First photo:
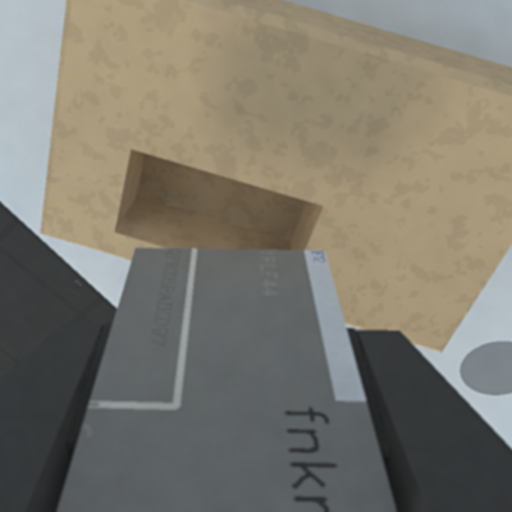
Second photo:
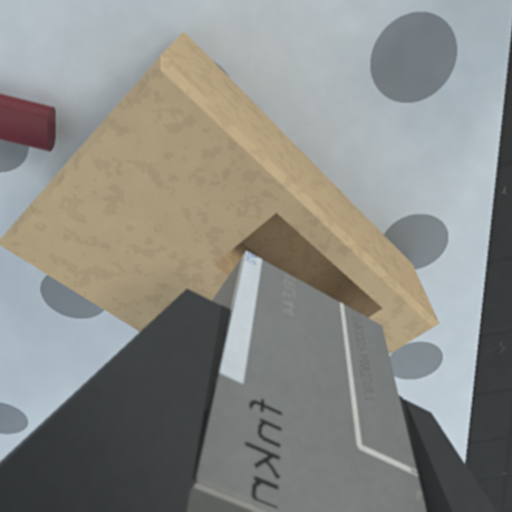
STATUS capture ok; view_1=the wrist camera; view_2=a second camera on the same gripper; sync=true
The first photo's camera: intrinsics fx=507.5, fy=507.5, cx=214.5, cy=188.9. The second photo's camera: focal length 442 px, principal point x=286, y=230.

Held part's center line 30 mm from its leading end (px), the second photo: x=295, y=464
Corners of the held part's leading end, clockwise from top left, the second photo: x=246, y=249, x=381, y=324, x=343, y=364, x=212, y=298
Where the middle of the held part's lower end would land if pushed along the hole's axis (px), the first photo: x=236, y=237
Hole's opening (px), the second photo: x=302, y=287
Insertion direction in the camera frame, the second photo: [-0.04, -0.54, 0.84]
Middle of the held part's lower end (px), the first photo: x=229, y=279
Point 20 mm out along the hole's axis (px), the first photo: x=195, y=287
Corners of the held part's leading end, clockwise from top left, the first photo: x=135, y=246, x=324, y=249, x=317, y=311, x=141, y=307
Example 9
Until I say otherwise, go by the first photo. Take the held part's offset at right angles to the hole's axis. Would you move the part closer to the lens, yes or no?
Yes
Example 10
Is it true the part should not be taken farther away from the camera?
Yes
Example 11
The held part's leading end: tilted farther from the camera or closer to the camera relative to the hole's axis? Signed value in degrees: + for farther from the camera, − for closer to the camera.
-1
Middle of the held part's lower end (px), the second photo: x=298, y=311
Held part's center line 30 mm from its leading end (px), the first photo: x=227, y=454
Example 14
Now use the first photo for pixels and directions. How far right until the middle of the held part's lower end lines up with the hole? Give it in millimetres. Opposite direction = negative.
-5
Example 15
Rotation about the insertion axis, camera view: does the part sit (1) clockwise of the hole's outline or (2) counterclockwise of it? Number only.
2
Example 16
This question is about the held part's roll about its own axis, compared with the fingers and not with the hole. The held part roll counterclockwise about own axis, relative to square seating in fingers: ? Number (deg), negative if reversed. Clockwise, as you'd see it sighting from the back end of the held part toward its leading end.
0
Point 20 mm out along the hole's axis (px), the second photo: x=309, y=360
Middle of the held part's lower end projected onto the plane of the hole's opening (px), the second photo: x=294, y=268
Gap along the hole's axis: 13 mm
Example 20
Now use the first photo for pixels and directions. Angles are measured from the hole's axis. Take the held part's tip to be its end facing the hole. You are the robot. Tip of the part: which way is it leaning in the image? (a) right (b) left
b
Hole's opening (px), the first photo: x=214, y=219
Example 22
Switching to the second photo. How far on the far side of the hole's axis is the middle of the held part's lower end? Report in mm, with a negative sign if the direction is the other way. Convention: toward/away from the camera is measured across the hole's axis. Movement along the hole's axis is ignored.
-5
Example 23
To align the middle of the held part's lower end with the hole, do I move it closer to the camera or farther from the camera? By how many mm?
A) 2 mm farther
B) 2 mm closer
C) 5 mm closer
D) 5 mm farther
D
